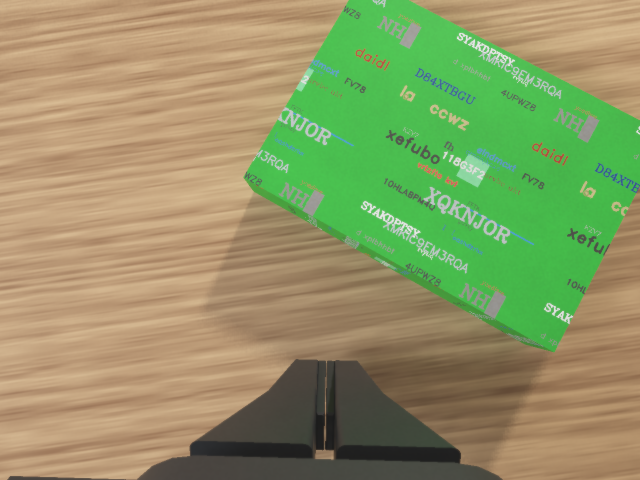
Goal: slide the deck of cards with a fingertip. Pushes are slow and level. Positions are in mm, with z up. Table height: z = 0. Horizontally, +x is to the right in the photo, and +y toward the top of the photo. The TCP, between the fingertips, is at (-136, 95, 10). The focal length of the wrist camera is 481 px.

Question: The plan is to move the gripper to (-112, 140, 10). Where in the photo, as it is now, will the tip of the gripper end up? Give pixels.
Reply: (408, 218)

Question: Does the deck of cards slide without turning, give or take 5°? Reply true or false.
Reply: true

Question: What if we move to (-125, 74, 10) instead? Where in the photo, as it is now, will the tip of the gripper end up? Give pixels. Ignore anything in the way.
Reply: (365, 454)

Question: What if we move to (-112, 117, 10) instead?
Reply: (412, 297)

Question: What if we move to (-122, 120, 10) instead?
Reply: (374, 288)

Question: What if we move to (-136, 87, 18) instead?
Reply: (326, 415)

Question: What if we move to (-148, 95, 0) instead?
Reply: (287, 371)
